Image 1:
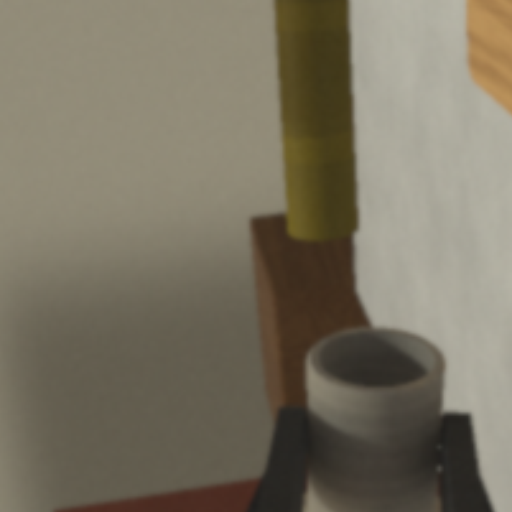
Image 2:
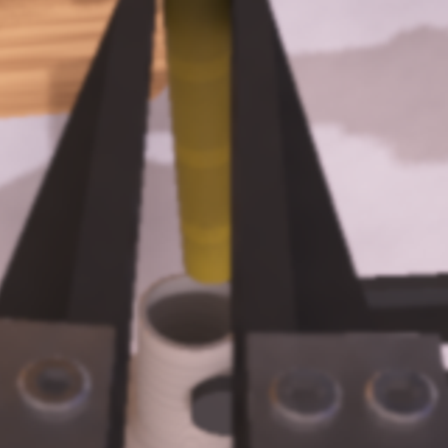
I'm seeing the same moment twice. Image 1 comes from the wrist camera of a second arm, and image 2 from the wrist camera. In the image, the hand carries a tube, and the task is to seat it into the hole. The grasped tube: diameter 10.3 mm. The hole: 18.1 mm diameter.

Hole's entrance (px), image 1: [376, 357]
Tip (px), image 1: [323, 229]
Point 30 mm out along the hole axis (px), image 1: [383, 174]
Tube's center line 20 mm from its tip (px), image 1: [316, 92]
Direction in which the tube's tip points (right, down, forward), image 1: [0.02, 0.92, 0.40]
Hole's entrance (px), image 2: [193, 310]
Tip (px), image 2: [212, 262]
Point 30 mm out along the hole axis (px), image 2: [198, 198]
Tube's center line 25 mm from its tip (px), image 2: [205, 163]
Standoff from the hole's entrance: 22.3 mm
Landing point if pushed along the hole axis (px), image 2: [207, 343]
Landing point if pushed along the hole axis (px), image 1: [322, 364]
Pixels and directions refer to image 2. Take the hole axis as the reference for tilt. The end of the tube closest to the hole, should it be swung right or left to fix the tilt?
It should be swung left.
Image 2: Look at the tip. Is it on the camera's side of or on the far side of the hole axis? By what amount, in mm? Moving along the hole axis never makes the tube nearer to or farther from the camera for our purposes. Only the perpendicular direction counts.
8.2 mm to the camera's side
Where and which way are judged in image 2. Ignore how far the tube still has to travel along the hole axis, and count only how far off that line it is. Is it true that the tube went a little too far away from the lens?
No
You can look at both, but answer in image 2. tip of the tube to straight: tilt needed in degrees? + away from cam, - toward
-4.4°
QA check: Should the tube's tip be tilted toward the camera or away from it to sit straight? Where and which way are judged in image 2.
The tip should be tilted 4.4° toward the camera.
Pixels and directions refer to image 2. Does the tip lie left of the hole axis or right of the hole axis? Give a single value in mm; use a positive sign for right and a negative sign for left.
3.0
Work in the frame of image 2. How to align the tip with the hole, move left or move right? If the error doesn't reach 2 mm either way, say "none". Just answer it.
Left
